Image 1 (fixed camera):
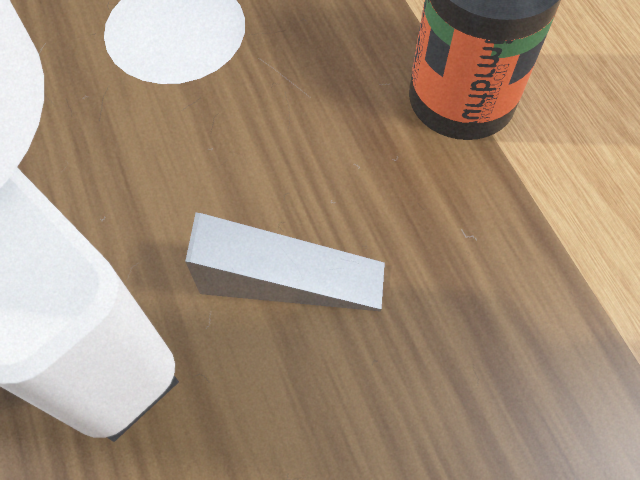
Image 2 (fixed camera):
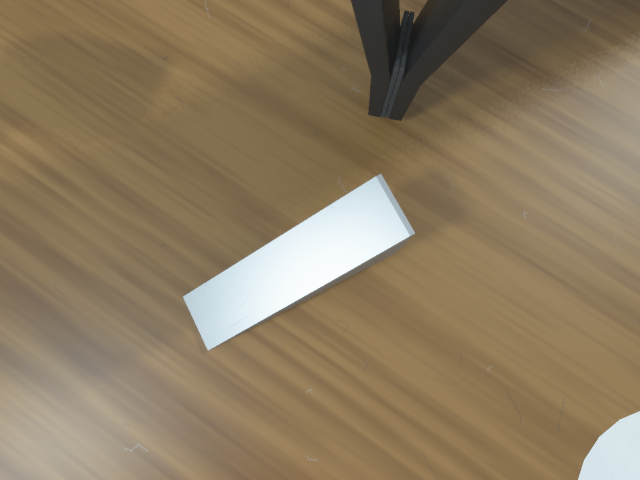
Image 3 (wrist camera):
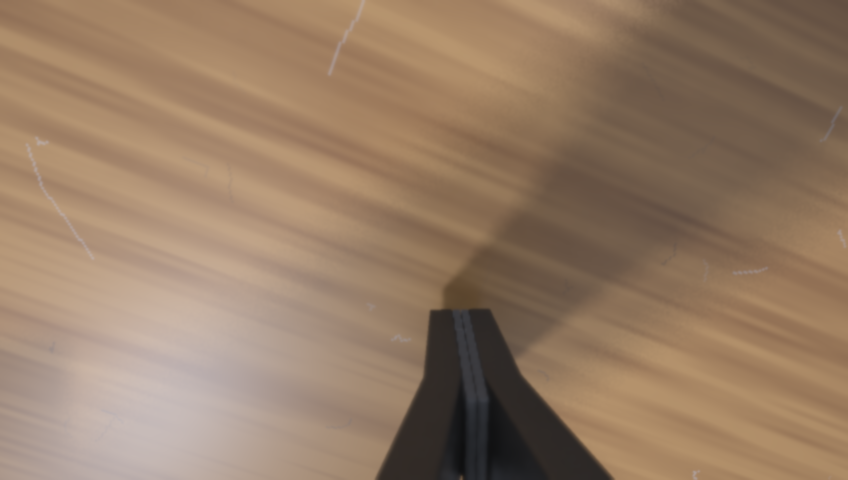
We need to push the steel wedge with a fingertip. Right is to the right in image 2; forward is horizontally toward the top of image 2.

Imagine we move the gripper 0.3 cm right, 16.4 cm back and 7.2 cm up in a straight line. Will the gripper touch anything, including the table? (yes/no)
yes
